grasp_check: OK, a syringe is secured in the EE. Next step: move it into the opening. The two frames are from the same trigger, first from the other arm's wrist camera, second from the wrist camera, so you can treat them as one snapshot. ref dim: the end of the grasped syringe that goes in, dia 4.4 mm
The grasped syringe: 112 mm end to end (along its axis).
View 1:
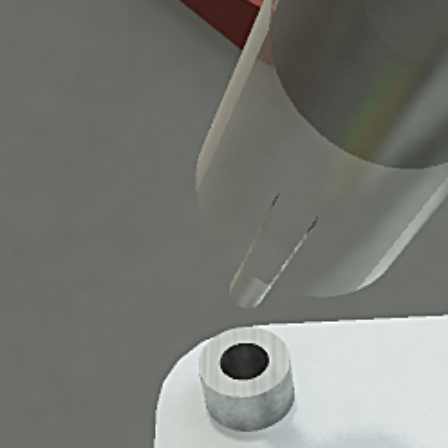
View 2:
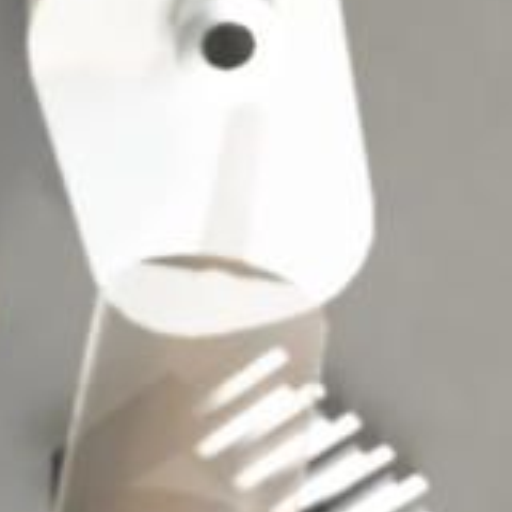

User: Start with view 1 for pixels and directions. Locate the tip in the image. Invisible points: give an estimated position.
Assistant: (245, 292)
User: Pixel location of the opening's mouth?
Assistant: (244, 361)
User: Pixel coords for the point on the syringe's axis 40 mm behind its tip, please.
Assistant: (380, 71)
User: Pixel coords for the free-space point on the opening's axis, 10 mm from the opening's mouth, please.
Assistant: (234, 298)
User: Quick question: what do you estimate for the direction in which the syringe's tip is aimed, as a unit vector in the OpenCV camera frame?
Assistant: [-0.38, 0.29, 0.88]
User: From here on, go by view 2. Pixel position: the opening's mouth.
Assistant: (229, 46)
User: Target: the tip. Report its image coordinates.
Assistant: (246, 114)
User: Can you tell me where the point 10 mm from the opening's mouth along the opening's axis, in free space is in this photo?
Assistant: (240, 100)
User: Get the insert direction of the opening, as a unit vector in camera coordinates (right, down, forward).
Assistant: [-0.02, -0.68, 0.73]
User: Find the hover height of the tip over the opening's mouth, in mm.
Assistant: 10.5 mm
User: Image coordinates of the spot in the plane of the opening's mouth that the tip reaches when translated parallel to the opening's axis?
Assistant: (235, 57)
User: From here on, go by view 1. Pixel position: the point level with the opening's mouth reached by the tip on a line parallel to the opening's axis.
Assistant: (255, 358)
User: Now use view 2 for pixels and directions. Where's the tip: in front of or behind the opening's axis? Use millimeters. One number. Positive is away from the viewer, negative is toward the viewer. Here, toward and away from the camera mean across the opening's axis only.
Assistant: 1.3
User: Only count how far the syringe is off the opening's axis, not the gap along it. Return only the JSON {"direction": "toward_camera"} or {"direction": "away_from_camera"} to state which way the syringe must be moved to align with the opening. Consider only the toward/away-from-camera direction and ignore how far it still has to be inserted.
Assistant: {"direction": "toward_camera"}
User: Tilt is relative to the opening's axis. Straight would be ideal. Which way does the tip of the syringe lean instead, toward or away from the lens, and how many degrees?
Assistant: Toward the lens, 21°
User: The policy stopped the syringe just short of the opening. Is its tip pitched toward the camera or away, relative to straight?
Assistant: Its tip is pitched toward the camera.
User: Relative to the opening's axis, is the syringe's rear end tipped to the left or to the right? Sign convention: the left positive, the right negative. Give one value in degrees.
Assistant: 18
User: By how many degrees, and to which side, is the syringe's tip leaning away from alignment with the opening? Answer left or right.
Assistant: 18 degrees, right
